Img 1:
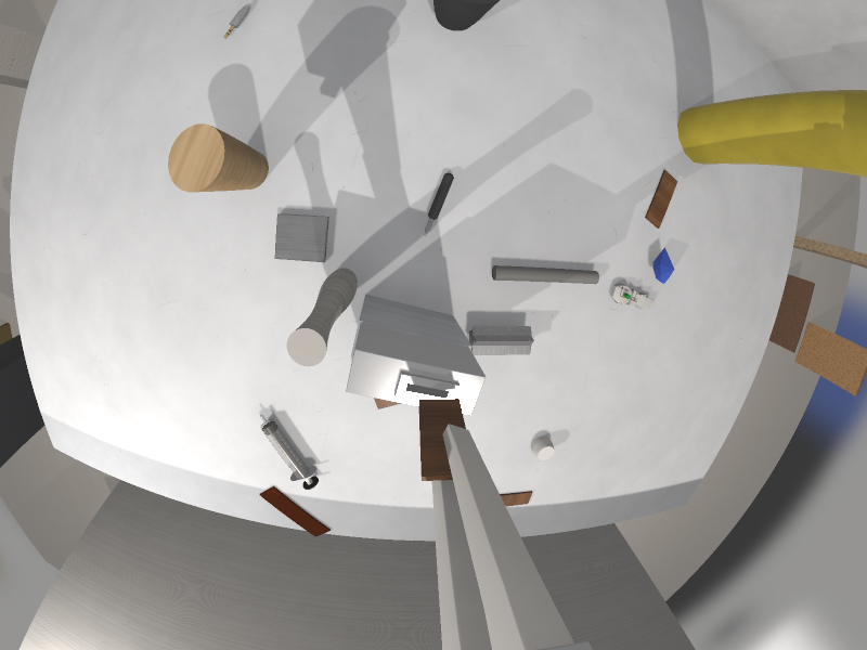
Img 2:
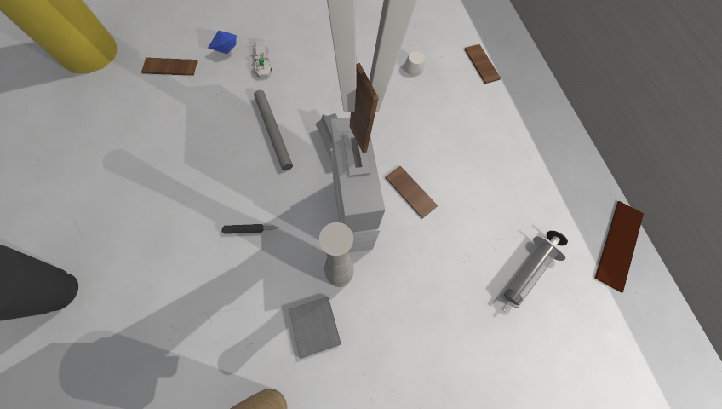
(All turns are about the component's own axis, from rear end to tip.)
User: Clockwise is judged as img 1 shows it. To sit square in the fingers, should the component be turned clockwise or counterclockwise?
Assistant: Clockwise
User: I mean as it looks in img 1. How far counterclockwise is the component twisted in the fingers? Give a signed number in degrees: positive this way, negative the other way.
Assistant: 25
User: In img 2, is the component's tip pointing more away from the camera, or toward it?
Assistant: Away
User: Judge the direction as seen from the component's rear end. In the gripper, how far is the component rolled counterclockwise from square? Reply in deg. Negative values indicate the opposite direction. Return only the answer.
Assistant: 25
